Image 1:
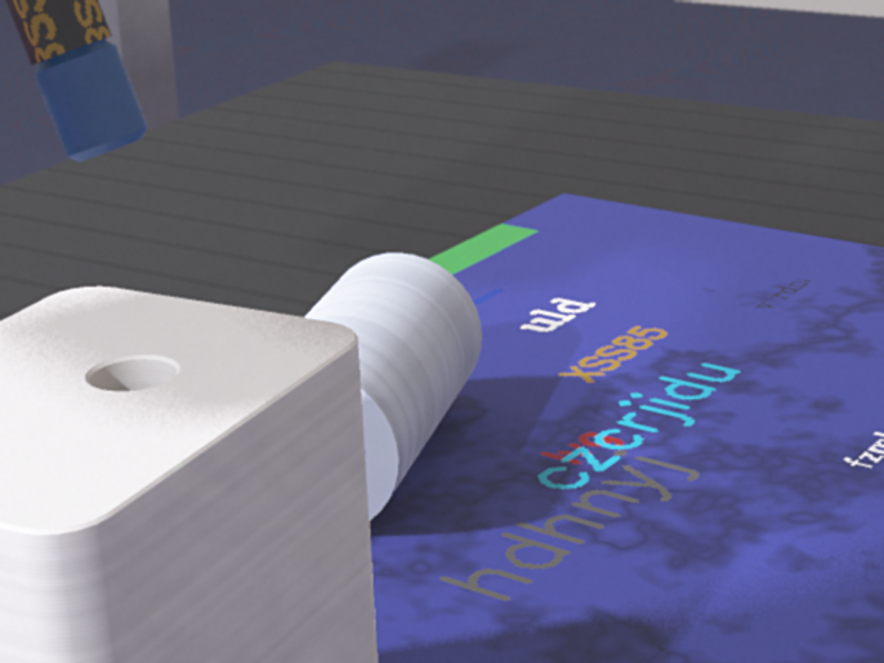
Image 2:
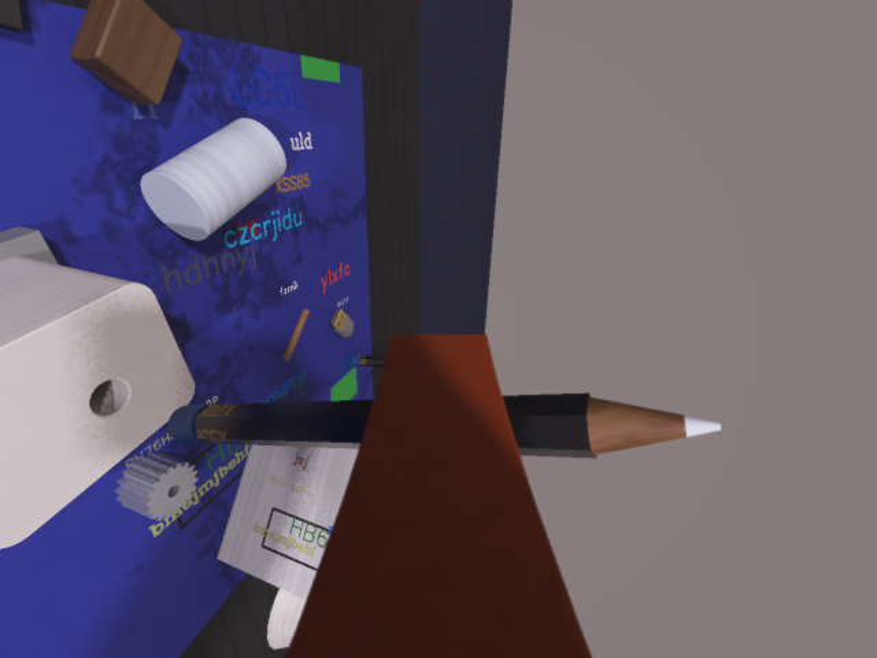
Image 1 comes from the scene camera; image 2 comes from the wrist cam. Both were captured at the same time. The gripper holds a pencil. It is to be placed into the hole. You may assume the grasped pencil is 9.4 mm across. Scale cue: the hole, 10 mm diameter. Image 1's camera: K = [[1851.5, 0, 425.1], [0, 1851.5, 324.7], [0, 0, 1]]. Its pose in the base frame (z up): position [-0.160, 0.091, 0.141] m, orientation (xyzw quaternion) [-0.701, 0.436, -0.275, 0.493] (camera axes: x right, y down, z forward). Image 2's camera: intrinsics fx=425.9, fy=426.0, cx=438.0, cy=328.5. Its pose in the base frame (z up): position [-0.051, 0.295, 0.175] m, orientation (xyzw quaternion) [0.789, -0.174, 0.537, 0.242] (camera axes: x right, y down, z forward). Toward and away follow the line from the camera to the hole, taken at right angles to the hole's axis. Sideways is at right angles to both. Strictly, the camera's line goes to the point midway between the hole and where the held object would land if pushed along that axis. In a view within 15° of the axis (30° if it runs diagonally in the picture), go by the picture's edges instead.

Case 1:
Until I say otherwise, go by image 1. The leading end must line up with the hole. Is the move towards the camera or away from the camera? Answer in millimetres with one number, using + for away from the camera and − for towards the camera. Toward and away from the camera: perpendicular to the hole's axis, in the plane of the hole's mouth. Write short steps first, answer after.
Image 1: leading end at (110,149), hole at (132,372)
Image 2: leading end at (184,423), hole at (111,397)
Let g be the gap along the axis, d the offset away from image 1's camera, and s the offset to the right in image 1
s ≈ 0.3 mm
In image 1 it looks 24.5 mm out along the axis: 0.93 g + 0.37 d = 24.5
In image 2 it looks 0.1 mm across the axis (down is positive): -0.99 d - 0.15 s = 0.1
Solving: g = 26.4 mm, d = -0.1 mm
Answer: +0.1
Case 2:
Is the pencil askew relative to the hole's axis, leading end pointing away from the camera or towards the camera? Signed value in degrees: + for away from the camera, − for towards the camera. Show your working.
If it were straight, the pencil would be seen about 75° from end-on
It's seen about 88° from end-on
Its back end leans 88 - 75 = 13° away from the camera, so its leading end points towards the camera
Answer: -13
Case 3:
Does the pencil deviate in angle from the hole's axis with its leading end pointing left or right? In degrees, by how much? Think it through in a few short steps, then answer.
Leading end at (110,149)
10 mm back along its center line: (76,63)
If it were straight, that would be at (101,59)
The difference has a component of 24.8 px left
At about 9.4 px/mm, that's 24.8 / 9.4 = 2.6 mm
Its back end leans asin(2.6 / 10) = 15° that way, so its leading end points right
Answer: right, 15 degrees
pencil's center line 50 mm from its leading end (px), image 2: (334,424)
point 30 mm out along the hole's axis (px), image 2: (194,427)
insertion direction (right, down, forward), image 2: [-0.93, -0.20, 0.31]
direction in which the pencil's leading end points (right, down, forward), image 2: [-0.87, 0.10, 0.48]
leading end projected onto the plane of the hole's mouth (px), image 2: (111,398)
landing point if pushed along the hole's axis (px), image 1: (135,372)
